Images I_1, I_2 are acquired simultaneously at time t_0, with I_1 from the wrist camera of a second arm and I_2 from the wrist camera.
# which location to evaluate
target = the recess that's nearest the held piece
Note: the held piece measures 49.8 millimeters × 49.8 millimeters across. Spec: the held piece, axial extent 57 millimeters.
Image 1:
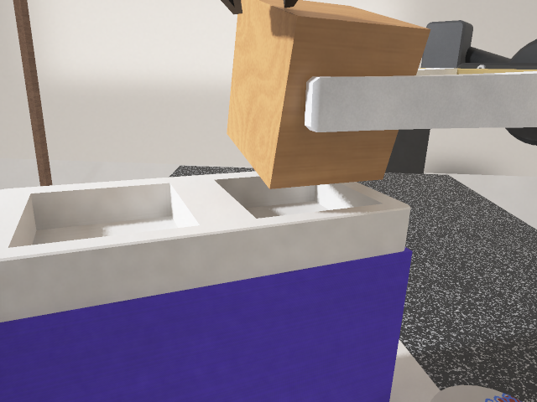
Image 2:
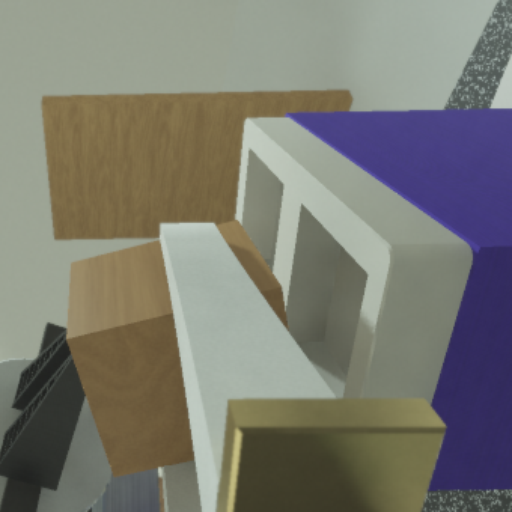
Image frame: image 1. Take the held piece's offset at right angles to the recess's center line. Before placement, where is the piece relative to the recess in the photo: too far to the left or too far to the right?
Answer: It's too far to the right.
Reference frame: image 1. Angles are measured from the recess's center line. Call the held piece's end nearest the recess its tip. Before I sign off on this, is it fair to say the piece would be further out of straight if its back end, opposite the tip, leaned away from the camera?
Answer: No
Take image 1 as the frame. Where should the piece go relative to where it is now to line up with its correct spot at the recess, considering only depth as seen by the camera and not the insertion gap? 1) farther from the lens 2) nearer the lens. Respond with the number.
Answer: 2
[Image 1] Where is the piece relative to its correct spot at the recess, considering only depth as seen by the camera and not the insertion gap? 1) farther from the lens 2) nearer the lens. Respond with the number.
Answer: 1
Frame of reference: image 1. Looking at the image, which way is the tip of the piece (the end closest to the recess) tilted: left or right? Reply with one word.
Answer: left
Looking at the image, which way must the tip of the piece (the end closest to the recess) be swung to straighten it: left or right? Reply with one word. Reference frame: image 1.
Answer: right
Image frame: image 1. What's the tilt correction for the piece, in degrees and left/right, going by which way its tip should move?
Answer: 7.2° right
